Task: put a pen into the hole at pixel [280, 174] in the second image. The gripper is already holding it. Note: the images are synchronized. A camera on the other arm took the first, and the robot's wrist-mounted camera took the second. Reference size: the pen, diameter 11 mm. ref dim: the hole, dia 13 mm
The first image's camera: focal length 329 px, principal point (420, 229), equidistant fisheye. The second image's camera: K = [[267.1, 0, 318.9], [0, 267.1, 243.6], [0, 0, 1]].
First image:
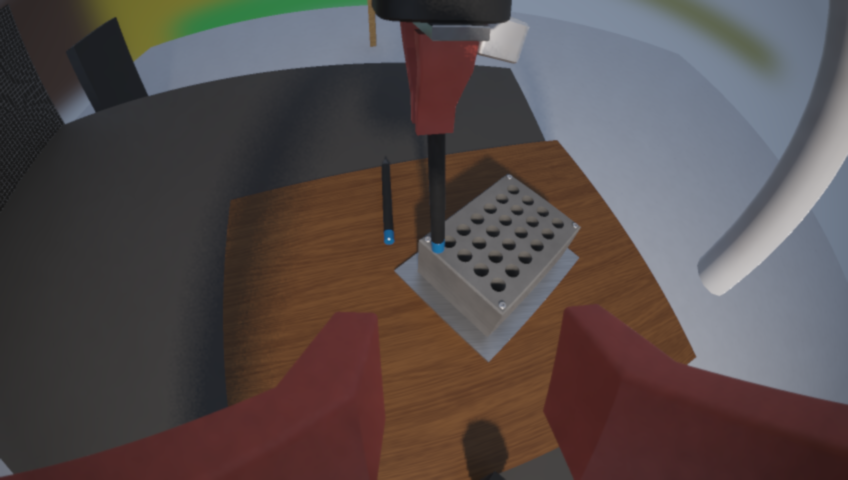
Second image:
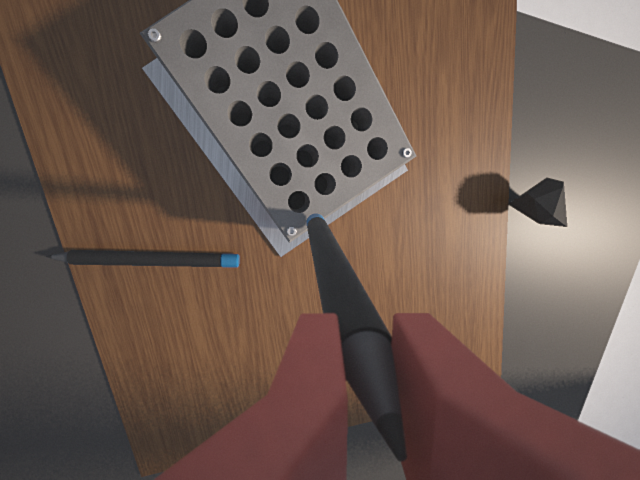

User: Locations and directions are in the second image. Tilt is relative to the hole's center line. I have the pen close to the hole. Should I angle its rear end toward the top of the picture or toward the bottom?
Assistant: Top
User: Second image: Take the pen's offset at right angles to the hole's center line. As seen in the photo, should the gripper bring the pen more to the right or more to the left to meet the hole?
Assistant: It should bring it more to the left.
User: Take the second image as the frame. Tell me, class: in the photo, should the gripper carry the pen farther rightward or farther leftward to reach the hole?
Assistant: It should carry it farther leftward.
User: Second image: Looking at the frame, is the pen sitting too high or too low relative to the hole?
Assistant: Too low
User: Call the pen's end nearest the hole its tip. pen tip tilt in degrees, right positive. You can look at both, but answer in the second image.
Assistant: 4
